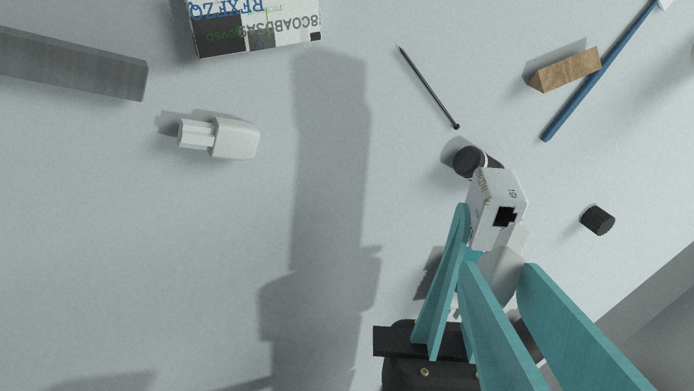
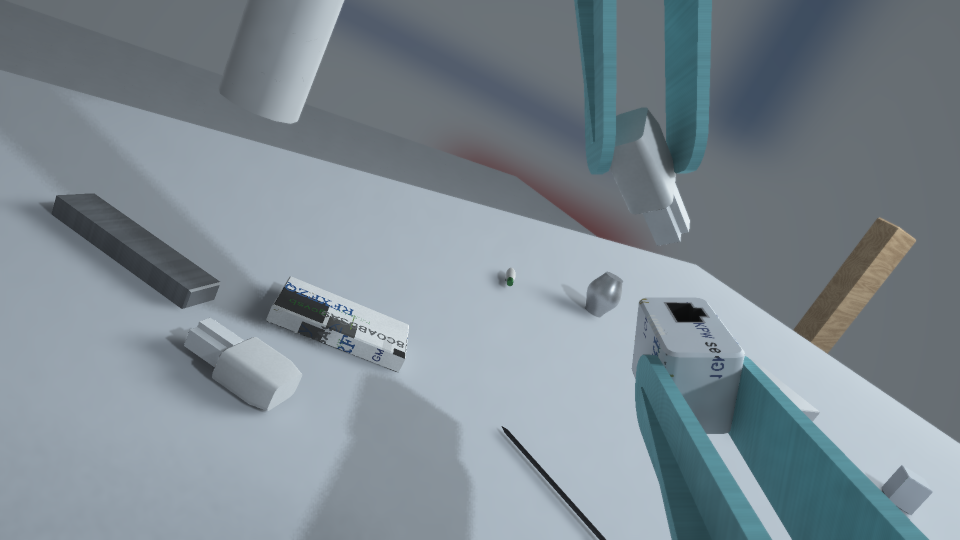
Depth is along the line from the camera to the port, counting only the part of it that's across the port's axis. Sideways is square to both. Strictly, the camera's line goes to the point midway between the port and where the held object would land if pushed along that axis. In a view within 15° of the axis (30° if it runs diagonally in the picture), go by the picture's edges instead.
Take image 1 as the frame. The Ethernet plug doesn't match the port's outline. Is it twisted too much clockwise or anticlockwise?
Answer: clockwise

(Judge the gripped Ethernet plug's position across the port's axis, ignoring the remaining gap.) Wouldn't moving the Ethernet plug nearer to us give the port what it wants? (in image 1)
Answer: No

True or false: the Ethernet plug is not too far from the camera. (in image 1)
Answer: True

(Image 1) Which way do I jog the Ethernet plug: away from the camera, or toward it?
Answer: away

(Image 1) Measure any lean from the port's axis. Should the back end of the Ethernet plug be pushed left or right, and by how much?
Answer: Right, 32°
